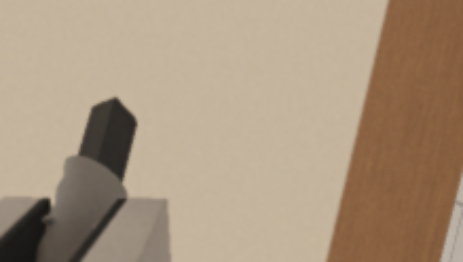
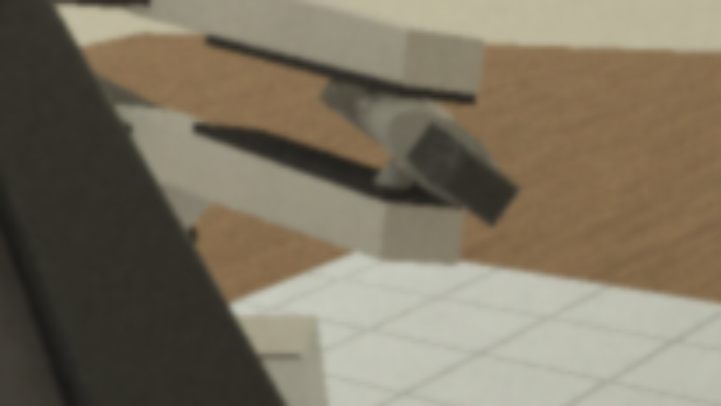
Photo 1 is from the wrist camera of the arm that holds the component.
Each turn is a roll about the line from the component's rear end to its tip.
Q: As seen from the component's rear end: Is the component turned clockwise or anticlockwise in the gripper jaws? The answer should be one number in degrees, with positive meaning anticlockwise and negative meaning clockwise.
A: 27
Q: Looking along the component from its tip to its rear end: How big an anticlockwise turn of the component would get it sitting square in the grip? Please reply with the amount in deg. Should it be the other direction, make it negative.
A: 27
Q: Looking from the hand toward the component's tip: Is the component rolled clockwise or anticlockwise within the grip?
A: anticlockwise
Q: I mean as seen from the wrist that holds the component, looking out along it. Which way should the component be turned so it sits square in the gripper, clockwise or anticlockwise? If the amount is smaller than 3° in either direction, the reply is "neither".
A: clockwise
